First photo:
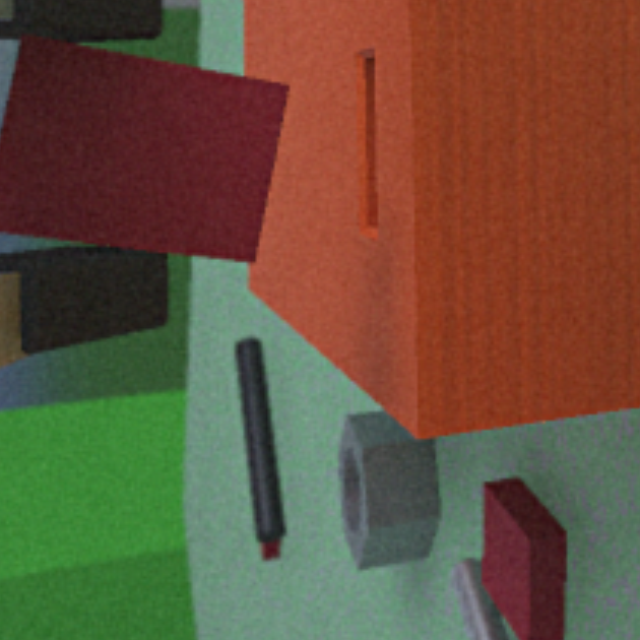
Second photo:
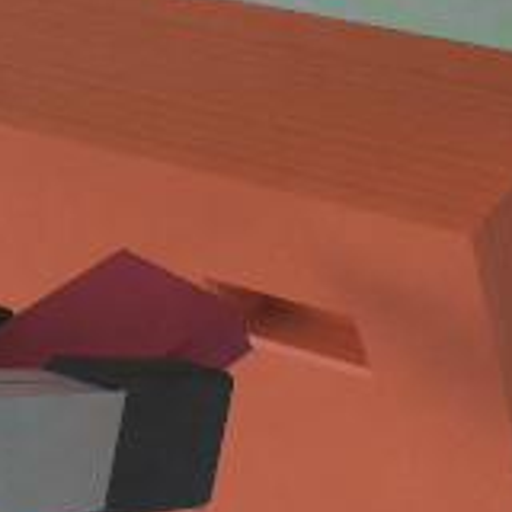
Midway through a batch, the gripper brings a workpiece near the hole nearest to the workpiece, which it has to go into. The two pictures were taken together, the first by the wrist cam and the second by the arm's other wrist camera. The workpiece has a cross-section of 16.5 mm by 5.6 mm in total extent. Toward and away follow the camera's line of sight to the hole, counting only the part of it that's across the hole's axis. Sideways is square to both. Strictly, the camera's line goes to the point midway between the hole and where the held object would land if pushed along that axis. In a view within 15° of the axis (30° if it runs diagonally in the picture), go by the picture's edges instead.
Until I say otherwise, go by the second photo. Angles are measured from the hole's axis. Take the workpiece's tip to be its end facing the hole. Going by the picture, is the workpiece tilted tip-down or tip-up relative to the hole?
tip-down
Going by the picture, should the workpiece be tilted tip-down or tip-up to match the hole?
tip-up
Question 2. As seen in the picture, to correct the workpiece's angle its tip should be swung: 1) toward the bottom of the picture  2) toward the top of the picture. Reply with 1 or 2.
2
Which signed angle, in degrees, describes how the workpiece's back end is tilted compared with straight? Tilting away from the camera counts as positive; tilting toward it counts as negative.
+8°
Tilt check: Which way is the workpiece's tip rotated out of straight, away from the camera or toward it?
The tip is rotated 8° toward the camera.
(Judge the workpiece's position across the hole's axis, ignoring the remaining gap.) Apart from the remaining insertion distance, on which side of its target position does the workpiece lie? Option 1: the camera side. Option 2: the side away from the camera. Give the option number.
1
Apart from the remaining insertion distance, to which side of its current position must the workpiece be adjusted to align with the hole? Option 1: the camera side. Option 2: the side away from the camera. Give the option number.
2
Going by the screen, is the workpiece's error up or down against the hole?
The error is up on the screen.
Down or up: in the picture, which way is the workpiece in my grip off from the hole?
up
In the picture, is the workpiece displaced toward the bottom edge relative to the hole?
No
